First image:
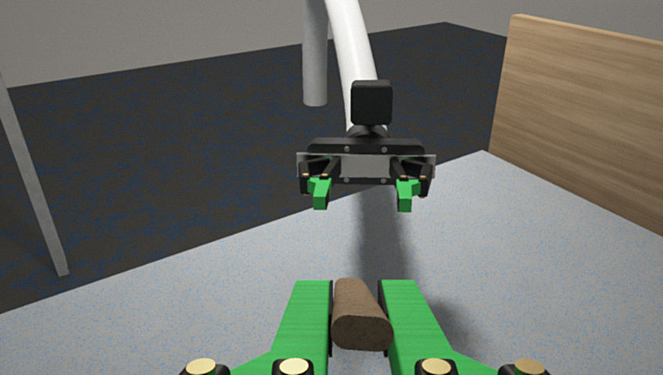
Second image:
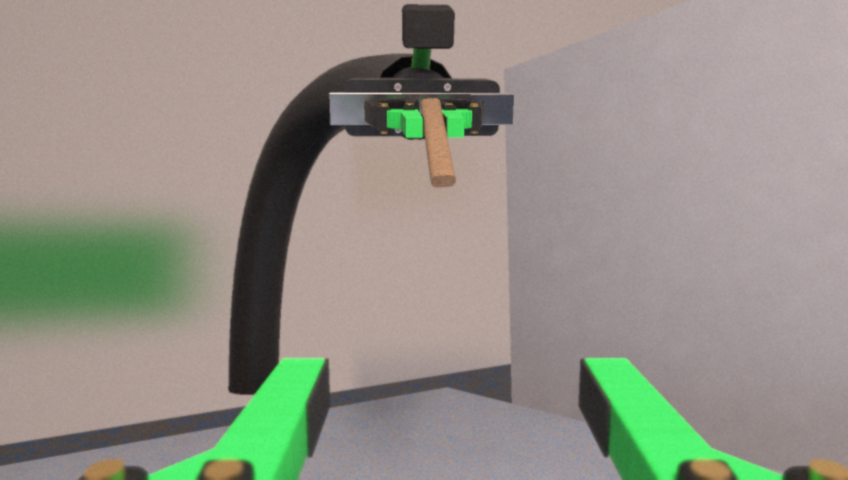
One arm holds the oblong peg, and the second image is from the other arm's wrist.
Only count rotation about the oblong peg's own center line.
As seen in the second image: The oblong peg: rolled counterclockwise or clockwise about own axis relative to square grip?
counterclockwise
